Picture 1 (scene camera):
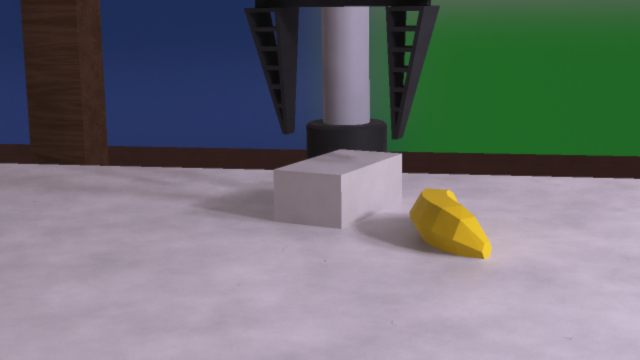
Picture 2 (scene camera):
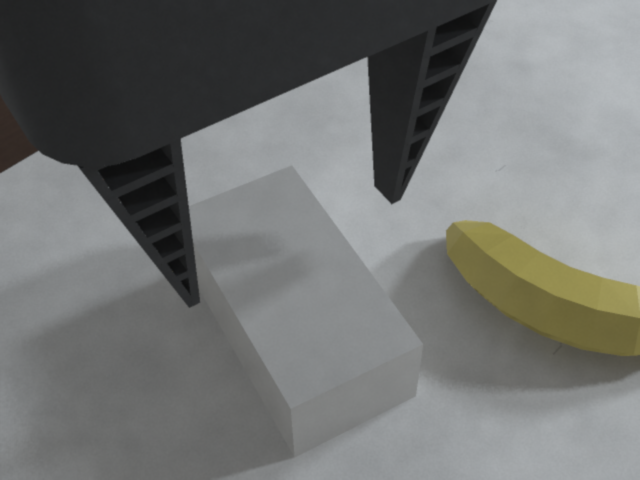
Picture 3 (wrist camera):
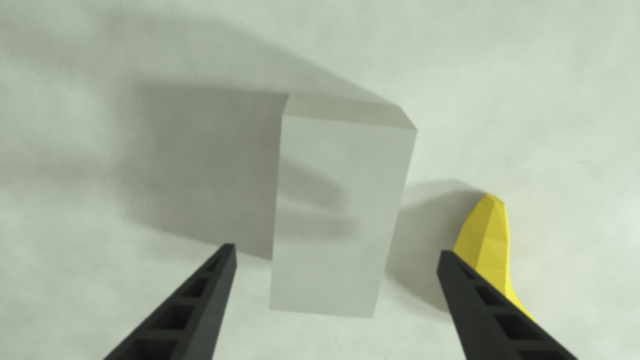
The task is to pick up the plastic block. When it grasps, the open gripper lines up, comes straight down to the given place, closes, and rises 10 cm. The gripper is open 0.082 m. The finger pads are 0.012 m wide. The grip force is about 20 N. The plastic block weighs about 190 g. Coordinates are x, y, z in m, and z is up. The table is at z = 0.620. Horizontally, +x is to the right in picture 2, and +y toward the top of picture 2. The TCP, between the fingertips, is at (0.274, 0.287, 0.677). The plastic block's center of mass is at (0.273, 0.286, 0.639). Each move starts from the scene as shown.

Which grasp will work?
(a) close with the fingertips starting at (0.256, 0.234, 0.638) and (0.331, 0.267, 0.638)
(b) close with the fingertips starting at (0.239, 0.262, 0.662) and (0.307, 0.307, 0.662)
(a)

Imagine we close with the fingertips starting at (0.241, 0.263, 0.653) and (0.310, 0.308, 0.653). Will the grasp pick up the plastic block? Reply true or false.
true

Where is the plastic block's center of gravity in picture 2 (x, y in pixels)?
(293, 302)

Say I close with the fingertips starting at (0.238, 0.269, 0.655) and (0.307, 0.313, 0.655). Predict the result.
It's held firmly, and lifts cleanly.

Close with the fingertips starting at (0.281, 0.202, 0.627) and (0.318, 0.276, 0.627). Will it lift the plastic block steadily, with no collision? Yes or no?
No

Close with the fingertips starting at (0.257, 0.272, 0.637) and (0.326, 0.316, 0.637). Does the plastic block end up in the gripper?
No
